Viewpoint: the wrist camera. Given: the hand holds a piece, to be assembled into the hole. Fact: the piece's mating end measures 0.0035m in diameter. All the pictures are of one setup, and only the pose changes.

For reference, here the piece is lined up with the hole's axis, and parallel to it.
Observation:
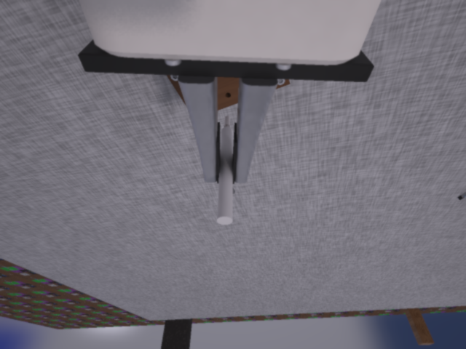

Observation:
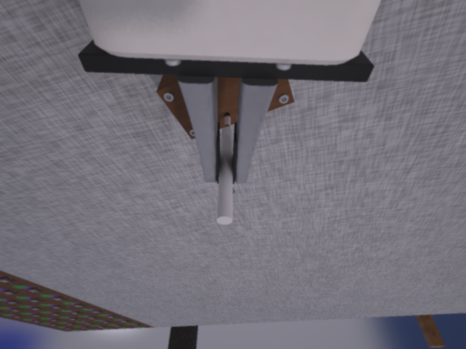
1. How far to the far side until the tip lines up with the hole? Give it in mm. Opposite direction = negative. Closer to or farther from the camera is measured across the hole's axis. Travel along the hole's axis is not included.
1

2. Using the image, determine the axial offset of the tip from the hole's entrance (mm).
5

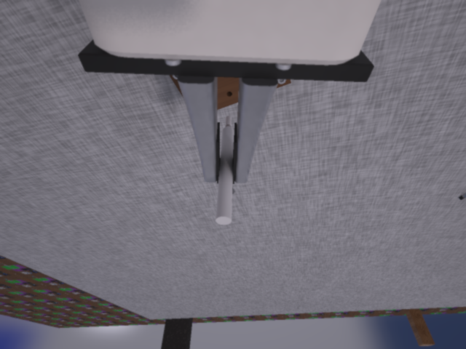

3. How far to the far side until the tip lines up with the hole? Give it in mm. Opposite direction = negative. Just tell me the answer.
0

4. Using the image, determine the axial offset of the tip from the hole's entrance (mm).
29

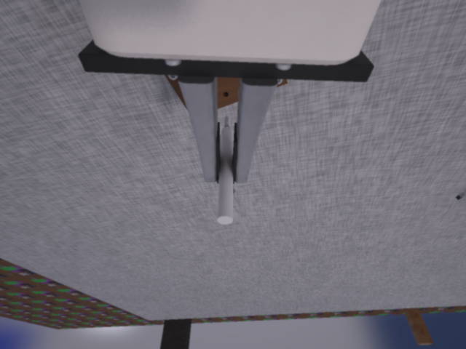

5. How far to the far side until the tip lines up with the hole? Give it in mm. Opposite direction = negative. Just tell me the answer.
-1

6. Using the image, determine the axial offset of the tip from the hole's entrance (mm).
27

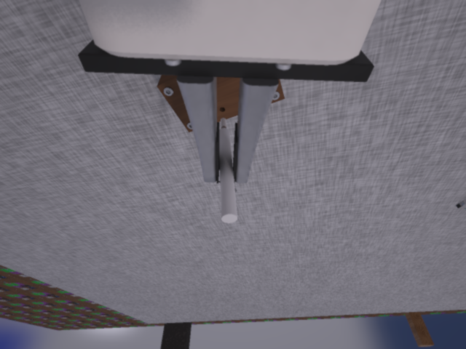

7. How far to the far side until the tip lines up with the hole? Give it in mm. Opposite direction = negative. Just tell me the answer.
4

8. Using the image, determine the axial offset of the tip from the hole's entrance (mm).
18

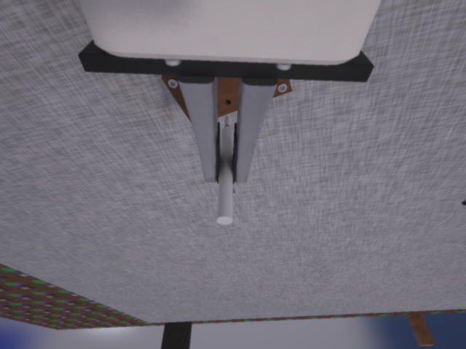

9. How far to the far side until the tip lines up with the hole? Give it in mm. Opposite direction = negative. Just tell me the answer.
0

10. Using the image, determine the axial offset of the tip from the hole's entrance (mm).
18
